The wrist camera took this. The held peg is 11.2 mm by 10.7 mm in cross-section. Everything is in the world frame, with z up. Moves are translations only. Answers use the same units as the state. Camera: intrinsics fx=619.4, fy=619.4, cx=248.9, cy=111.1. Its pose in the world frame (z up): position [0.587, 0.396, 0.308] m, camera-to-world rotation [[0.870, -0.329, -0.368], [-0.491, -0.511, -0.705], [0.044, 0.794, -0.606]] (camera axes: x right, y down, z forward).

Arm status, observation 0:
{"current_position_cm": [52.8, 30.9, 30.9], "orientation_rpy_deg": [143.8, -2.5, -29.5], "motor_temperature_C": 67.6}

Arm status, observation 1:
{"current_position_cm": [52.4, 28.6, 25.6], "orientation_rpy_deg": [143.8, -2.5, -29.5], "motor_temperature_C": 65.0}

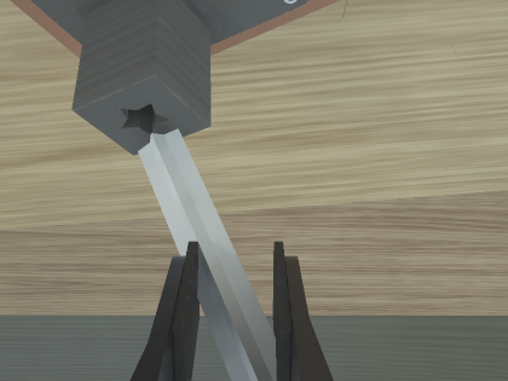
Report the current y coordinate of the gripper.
28.6 cm

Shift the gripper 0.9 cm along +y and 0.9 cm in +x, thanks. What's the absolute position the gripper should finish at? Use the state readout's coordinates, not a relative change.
[53.3, 29.5, 25.6]

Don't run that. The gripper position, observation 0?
[52.8, 30.9, 30.9]

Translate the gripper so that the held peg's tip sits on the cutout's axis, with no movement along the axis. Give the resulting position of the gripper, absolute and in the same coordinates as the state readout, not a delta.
[52.4, 29.4, 25.6]
